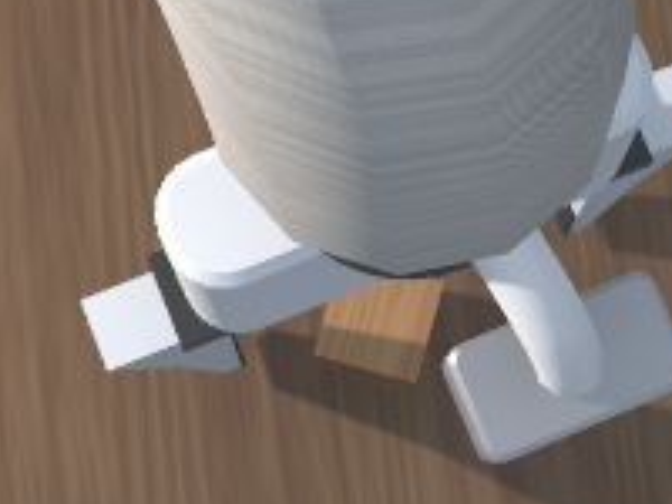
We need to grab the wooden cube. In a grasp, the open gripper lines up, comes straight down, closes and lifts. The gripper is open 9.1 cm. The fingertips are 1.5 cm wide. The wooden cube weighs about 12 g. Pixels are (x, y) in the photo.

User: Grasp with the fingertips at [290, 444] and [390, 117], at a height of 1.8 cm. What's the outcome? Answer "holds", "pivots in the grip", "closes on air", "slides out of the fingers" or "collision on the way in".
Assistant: holds
